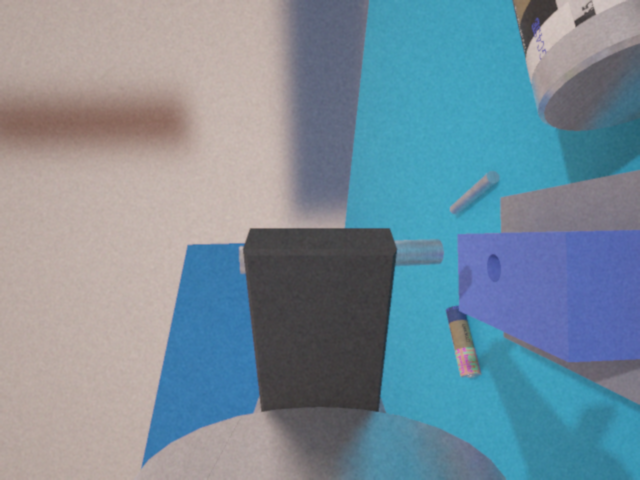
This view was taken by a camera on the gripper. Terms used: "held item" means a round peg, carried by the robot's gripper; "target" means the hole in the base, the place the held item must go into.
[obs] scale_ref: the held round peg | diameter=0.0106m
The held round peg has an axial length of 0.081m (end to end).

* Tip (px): (437, 251)
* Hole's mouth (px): (493, 268)
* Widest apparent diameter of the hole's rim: 28 px
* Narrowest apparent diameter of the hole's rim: 14 px
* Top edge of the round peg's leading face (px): (436, 239)
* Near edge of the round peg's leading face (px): (443, 251)
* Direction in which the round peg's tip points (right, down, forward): [0.99, -0.04, 0.16]
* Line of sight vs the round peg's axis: 64 deg
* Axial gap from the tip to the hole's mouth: 22.7 mm
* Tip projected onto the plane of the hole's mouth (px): (490, 250)
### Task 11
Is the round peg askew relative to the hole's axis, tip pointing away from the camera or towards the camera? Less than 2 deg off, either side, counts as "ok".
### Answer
Away
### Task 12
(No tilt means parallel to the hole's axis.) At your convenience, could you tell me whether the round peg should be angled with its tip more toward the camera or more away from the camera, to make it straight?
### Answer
Toward
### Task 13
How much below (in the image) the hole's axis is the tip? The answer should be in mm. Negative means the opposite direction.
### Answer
-7.5
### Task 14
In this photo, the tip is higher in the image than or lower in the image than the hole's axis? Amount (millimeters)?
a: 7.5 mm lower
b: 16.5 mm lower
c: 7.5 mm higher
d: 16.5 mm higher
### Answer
c
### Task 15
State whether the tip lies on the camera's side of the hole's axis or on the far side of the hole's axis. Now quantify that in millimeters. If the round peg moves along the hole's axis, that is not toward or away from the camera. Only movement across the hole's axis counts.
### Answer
1.8 mm to the far side
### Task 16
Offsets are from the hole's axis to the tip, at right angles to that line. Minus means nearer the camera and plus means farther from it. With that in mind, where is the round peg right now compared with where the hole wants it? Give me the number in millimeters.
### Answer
+1.8 mm
